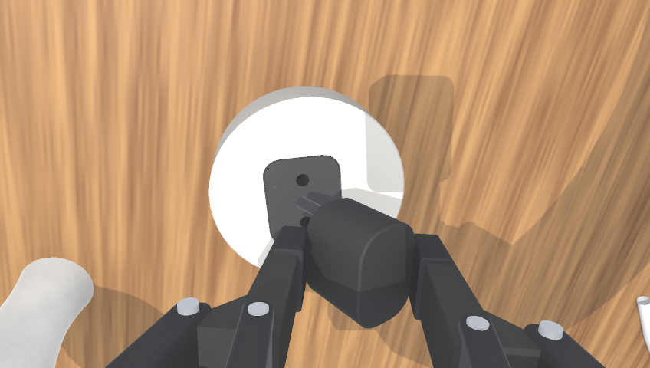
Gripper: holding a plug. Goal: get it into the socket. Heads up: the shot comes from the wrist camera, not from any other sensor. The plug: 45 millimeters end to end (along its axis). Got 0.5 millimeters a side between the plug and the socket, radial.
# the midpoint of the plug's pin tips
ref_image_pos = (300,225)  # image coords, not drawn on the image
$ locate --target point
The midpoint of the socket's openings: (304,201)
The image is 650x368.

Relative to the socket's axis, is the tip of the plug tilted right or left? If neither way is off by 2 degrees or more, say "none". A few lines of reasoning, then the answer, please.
Tip at (300,225)
30 mm back along its center line: (354,257)
If it were straight, that would be at (309,271)
The difference has a component of 47.5 px right
At about 3.17 px/mm, that's 47.5 / 3.17 = 15.0 mm
Its tail end leans asin(15.0 / 30) = 30° that way, so its tip points left
=> left

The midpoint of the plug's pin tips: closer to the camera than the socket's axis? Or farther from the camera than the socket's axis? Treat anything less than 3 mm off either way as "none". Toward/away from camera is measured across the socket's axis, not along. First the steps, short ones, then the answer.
Tip at (300,225), socket at (304,201)
Gap along the axis ≈ 17.0 mm
Pushed straight in, it lands at (296,205)
Its miss has a component of 2.3 px farther from the camera
Scale that way ≈ 2.22 px/mm
Offset = 2.3 / 2.22 = 1.0 mm
=> none

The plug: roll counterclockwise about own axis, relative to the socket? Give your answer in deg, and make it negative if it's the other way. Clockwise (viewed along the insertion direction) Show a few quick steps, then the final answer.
Across its tip, its midline runs from (300,253) to (300,196)
Matched to the socket, that would run from (303,252) to (297,197)
So it's rolled about 6° clockwise
=> -6
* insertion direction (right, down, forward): [-0.14, -0.39, 0.91]
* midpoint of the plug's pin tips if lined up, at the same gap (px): (309,221)
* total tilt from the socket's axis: 30 degrees
